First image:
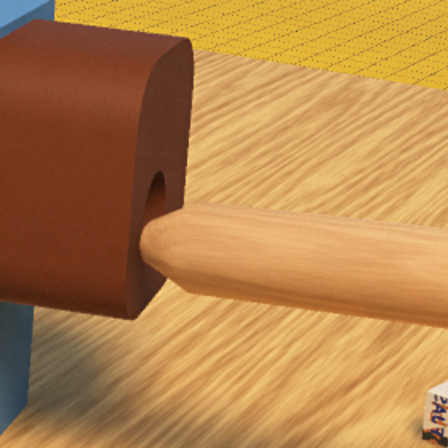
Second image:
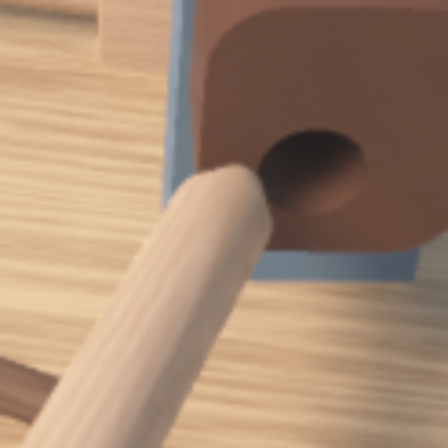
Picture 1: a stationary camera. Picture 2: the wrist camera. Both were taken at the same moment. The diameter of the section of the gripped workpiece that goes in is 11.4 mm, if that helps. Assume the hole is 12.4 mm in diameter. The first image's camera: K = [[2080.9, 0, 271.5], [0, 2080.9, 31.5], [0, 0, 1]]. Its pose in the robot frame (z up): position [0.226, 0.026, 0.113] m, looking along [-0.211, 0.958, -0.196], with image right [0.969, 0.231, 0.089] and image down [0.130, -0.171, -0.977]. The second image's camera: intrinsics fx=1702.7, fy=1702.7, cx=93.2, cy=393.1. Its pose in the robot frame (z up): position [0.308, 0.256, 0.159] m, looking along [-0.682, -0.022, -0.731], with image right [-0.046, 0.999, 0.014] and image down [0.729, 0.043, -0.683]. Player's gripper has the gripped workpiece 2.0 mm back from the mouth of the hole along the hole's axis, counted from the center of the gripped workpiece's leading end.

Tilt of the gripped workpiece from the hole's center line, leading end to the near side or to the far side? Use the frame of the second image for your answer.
Far side

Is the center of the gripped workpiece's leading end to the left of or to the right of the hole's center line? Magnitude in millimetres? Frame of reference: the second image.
Left, 8.4 mm

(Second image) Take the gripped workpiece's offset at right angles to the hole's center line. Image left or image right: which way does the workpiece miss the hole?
Image left
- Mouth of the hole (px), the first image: (153, 218)
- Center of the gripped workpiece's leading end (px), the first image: (152, 242)
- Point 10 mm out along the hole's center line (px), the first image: (229, 228)
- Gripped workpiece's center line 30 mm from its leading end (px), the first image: (363, 268)
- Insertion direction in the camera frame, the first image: [-0.98, -0.12, 0.17]
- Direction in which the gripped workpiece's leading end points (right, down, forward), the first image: [-0.86, -0.05, 0.51]
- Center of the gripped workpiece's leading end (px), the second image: (238, 187)
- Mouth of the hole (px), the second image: (312, 172)
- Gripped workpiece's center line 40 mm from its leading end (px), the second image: (119, 398)
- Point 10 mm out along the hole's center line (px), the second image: (320, 231)
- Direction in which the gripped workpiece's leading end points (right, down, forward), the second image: [0.34, -0.59, 0.73]
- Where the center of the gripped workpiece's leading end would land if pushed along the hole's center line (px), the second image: (237, 175)
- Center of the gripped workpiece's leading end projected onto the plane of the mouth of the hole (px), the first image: (136, 239)

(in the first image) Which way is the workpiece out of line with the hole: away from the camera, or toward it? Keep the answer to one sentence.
It is out of line toward the camera.

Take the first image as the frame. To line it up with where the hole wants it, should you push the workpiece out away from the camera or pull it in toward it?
Push out
